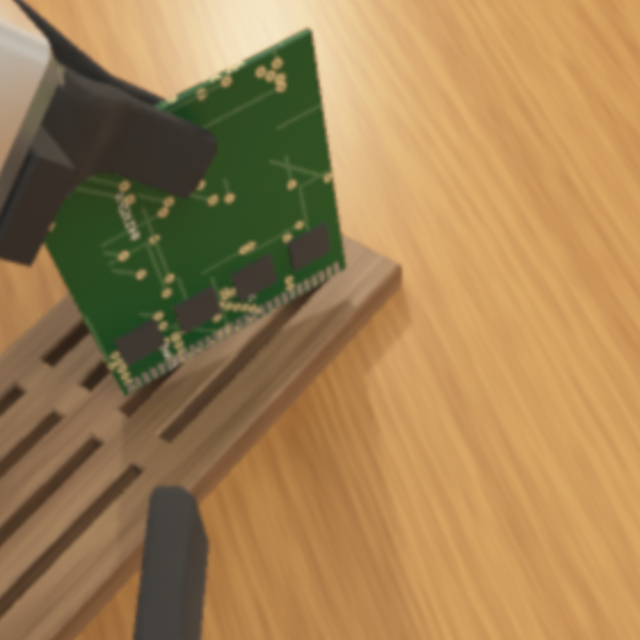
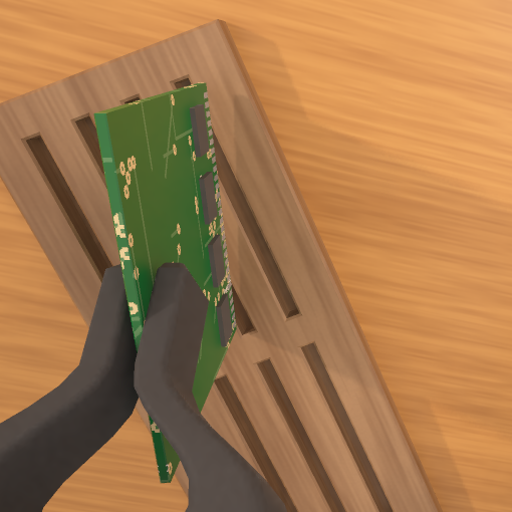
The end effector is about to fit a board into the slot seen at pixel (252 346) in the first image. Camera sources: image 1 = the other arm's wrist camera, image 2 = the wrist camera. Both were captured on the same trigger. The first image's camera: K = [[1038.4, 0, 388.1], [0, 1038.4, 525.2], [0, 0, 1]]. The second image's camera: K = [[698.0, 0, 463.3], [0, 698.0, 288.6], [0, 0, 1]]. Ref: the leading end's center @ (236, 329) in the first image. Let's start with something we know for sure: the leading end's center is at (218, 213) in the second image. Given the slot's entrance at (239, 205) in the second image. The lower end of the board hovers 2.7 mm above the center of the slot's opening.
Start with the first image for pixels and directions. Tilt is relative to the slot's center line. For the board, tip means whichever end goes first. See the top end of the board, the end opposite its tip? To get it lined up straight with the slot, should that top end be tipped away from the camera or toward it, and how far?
Away from the camera, 3 degrees.
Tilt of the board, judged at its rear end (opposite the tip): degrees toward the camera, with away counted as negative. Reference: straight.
3°
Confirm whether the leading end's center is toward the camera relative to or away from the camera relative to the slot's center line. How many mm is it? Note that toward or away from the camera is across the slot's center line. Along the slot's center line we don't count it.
away, 4 mm
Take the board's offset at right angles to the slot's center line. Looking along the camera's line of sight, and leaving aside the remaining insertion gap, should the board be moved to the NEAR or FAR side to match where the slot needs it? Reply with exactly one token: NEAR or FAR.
NEAR
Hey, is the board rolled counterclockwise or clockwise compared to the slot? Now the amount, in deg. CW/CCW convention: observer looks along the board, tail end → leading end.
clockwise, 20°
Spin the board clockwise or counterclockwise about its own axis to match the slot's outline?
counterclockwise
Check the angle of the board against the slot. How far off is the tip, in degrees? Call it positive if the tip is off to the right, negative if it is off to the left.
+2°
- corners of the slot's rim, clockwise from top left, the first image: (328, 259), (340, 266), (169, 441), (157, 434)
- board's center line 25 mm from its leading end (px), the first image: (213, 255)
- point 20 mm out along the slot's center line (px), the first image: (237, 286)
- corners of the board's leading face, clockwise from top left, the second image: (199, 87), (206, 87), (236, 324), (229, 325)
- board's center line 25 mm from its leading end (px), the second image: (195, 242)
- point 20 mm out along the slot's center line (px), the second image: (219, 222)
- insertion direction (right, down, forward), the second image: [-0.09, -0.30, 0.95]
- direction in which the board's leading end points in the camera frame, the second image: [-0.13, -0.34, 0.93]
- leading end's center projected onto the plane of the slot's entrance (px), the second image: (221, 210)
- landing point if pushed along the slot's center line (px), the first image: (238, 336)
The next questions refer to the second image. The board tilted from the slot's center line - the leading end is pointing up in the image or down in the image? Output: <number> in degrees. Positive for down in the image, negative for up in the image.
-3
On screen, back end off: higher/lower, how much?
Lower, 3°
